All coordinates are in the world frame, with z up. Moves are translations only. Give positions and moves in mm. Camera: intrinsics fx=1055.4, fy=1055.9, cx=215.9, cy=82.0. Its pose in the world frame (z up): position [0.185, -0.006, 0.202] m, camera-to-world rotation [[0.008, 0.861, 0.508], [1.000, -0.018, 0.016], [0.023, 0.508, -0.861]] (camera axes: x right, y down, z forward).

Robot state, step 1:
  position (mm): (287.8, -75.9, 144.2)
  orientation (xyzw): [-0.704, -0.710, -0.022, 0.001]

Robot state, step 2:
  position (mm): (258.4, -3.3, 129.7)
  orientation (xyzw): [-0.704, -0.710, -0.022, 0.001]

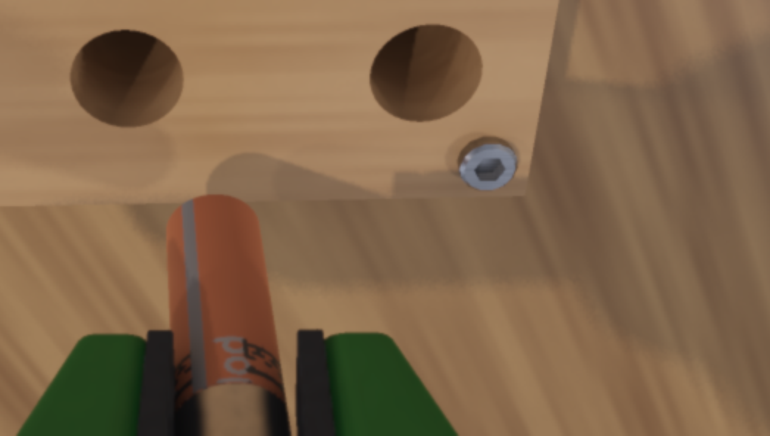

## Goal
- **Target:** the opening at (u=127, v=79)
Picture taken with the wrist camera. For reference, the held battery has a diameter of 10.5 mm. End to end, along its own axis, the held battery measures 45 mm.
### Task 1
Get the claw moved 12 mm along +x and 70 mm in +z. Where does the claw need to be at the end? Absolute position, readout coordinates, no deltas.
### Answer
(270.4, -3.3, 199.7)
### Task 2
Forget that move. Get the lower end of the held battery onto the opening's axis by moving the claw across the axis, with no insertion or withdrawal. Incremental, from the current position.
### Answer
(-13.7, -9.4, 0.0)
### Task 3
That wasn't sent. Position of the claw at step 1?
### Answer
(287.8, -75.9, 144.2)
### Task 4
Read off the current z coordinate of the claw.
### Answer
129.7
